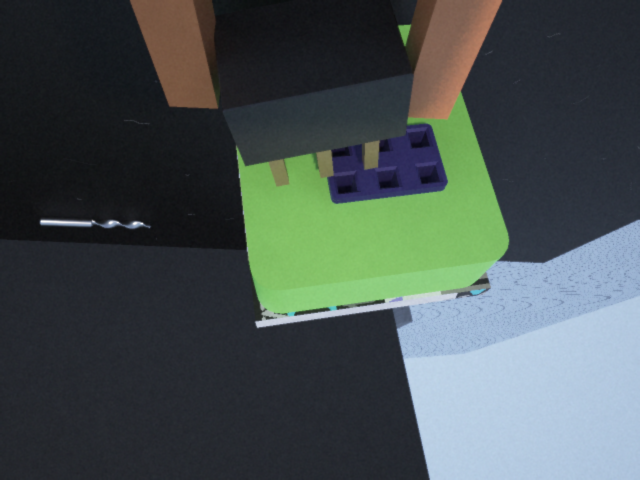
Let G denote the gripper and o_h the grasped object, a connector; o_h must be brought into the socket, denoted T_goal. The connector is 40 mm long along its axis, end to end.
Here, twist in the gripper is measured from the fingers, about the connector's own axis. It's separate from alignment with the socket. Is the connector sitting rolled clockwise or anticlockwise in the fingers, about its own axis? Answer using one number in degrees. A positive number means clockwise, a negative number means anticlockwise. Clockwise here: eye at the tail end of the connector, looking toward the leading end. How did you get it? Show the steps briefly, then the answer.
Across its leading end, its midline runs from (272, 162) to (371, 143)
Square in the fingers, that would run from (272, 153) to (372, 151)
So it's rolled about 11° anticlockwise
=> -11
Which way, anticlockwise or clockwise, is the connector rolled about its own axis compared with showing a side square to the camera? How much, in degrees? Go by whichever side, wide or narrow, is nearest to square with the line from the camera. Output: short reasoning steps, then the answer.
Across its leading end, its midline runs from (272, 162) to (371, 143)
Square to the camera, that would run from (272, 159) to (372, 145)
So it's rolled about 4° anticlockwise
=> 4° anticlockwise
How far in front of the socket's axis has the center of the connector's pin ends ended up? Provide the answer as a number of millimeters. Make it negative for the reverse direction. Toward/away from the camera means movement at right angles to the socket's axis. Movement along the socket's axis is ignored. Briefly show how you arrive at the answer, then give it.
Leading end at (322, 152), socket at (383, 159)
Gap along the axis ≈ 5.9 mm
Pushed straight in, it lands at (321, 164)
Its miss has a component of 15.9 px toward the viewer
Scale that way ≈ 2.98 px/mm
Offset = 15.9 / 2.98 = 5.3 mm
=> +5.3
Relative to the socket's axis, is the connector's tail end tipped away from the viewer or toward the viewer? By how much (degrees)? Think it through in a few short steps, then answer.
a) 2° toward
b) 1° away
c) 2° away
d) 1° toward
Leading end at (322, 152)
30 mm back along its center line: (312, 77)
If it were straight, that would be at (328, 76)
The difference has a component of 3.5 px toward the viewer
At about 3.64 px/mm, that's 3.5 / 3.64 = 1.0 mm
Its tail end leans asin(1.0 / 30) = 2° that way, so its leading end points away from the viewer
=> a
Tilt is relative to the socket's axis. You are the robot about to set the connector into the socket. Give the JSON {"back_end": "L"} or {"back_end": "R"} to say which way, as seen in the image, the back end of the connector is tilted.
{"back_end": "L"}
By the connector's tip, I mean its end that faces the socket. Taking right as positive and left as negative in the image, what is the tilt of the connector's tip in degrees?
7°
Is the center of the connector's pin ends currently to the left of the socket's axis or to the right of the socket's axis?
Left
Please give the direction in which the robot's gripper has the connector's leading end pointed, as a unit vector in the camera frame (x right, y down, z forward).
[0.08, 0.38, 0.92]
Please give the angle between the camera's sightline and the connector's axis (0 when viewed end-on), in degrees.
33
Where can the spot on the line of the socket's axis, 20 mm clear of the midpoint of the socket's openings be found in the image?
(396, 116)
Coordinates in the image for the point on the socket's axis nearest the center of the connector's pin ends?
(387, 148)
